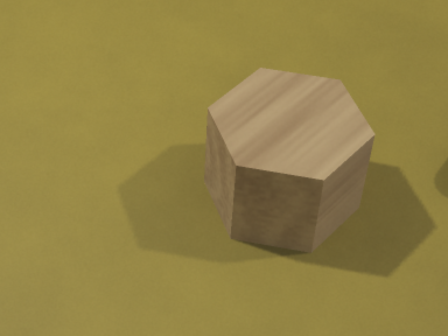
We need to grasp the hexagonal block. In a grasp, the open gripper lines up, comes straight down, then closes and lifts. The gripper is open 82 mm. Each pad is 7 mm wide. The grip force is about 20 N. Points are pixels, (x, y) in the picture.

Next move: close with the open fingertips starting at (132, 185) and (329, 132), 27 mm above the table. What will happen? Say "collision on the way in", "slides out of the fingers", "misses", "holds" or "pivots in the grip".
collision on the way in
